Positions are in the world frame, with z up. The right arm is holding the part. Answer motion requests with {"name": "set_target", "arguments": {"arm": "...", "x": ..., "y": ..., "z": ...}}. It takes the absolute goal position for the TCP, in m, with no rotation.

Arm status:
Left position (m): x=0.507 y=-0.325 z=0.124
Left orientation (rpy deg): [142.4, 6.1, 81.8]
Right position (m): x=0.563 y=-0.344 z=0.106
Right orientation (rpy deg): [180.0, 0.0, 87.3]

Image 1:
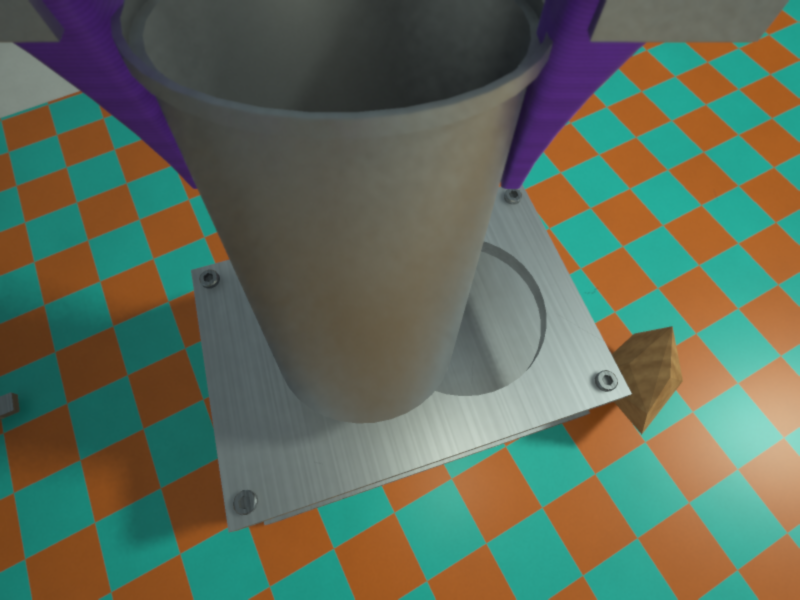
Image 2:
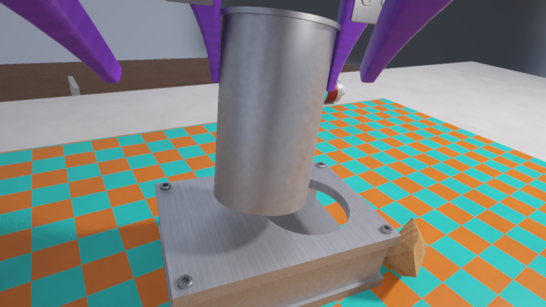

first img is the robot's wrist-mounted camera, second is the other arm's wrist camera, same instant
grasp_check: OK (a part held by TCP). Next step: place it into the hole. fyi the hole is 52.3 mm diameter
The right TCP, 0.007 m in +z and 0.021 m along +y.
{"name": "set_target", "arguments": {"arm": "right", "x": 0.563, "y": -0.323, "z": 0.113}}
